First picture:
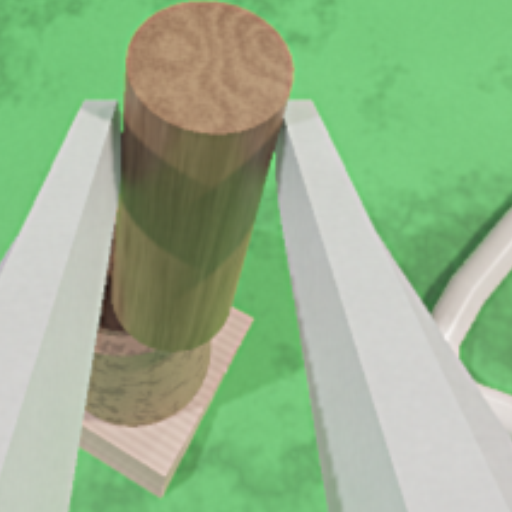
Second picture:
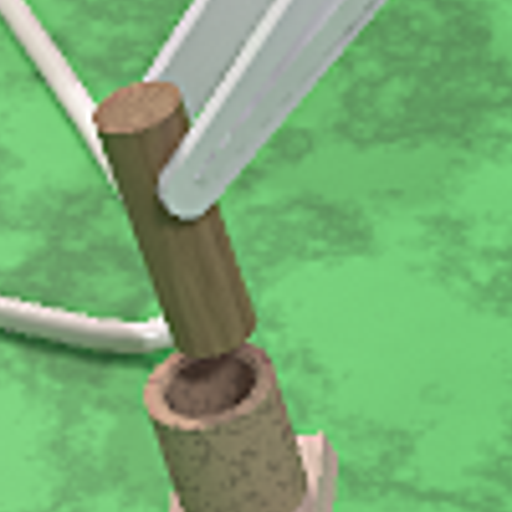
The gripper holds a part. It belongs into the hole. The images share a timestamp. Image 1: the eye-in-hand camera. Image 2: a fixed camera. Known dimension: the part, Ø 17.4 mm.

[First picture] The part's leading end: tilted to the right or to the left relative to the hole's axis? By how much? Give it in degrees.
5 deg left
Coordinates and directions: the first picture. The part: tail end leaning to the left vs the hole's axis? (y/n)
no
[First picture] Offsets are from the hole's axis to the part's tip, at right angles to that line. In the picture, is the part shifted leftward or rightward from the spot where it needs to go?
It's shifted rightward.
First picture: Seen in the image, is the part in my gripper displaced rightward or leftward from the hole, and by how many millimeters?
Rightward, 6.5 mm
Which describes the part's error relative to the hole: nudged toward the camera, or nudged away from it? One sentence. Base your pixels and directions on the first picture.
It's nudged toward the camera.
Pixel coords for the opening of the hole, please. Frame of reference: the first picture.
[126, 269]
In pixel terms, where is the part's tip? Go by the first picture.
[172, 292]
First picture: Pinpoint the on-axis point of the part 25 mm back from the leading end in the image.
[187, 203]
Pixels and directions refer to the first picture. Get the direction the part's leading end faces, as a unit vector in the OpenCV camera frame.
[-0.09, 0.66, 0.74]
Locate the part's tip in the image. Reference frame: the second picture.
[214, 330]
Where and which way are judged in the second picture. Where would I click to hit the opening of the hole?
[208, 382]
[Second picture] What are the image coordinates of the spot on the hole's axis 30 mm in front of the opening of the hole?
[170, 265]
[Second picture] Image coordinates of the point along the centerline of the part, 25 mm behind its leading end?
[178, 227]
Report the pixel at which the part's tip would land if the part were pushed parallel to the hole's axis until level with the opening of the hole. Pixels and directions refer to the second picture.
[221, 349]
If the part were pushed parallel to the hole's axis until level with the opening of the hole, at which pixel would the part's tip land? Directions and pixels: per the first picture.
[173, 308]
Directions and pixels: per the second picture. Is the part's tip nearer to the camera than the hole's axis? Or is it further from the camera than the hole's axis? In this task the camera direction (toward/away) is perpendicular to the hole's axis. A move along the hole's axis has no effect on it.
further
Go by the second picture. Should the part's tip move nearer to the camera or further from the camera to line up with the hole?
nearer
